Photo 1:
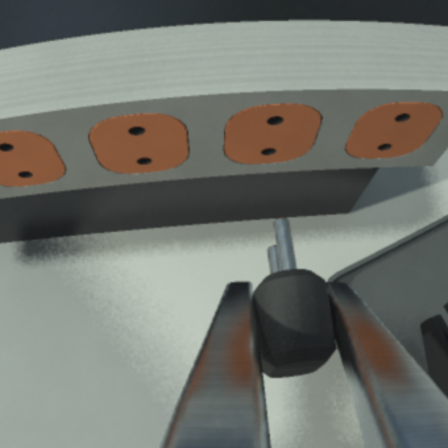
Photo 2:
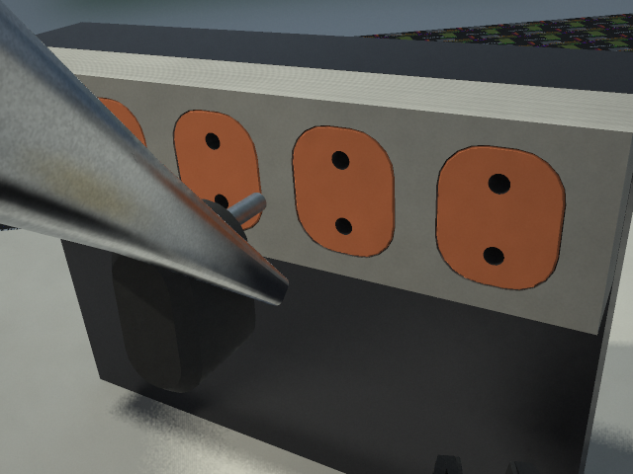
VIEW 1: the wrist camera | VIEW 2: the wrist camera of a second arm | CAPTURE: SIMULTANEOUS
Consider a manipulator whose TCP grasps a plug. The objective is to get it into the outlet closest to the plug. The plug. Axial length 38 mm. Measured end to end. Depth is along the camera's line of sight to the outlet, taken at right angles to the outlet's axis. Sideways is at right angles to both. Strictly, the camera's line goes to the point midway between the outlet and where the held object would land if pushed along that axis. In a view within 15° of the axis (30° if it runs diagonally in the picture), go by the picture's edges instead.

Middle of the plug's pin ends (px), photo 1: [277, 234]
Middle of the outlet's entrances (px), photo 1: [271, 137]
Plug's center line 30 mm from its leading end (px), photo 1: [292, 339]
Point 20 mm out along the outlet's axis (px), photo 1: [280, 195]
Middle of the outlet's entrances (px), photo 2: [342, 194]
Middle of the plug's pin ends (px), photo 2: [262, 240]
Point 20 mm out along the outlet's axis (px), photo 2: [304, 227]
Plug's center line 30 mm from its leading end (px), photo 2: [176, 303]
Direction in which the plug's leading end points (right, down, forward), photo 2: [0.48, -0.39, 0.79]
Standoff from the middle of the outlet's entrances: 33.0 mm
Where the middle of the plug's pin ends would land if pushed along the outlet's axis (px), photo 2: [331, 183]
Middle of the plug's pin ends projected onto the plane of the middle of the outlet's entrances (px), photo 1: [262, 133]
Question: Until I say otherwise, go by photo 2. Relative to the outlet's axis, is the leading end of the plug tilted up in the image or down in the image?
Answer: Down
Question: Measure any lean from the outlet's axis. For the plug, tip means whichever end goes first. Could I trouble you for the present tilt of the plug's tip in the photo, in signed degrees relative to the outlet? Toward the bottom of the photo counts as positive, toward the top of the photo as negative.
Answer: +2.4°
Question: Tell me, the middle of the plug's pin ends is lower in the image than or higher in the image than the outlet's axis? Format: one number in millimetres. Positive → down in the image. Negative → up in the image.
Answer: -4.1
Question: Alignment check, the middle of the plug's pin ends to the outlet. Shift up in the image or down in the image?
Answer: Down
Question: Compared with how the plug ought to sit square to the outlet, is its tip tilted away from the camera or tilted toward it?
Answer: Away from the camera
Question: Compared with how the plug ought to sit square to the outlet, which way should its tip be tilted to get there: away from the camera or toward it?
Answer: Toward it
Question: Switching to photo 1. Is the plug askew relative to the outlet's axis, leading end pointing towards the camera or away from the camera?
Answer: Away
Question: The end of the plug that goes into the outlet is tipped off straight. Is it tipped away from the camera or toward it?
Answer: away
